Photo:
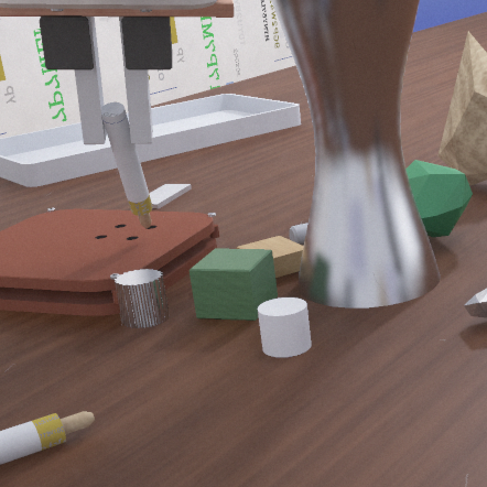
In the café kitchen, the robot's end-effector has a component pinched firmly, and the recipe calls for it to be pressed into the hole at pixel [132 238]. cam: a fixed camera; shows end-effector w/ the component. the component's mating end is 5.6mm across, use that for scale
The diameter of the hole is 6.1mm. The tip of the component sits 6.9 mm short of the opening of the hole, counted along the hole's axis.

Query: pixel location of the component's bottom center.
(147, 225)
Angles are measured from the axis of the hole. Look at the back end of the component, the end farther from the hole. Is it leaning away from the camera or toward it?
Toward it
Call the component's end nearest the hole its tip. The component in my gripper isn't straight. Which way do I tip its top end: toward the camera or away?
Away from the camera.
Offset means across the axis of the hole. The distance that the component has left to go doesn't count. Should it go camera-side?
No.
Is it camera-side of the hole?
Yes.
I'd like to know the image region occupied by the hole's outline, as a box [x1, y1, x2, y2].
[126, 236, 138, 240]
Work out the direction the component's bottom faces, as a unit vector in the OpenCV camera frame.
[0.03, 0.62, 0.78]
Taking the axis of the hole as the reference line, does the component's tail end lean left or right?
Left
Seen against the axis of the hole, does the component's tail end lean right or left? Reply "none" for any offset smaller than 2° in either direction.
Left
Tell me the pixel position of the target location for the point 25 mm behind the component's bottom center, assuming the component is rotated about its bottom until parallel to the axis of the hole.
(138, 175)
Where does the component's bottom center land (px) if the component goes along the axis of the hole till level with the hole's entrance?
(149, 239)
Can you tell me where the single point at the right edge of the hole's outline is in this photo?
(138, 237)
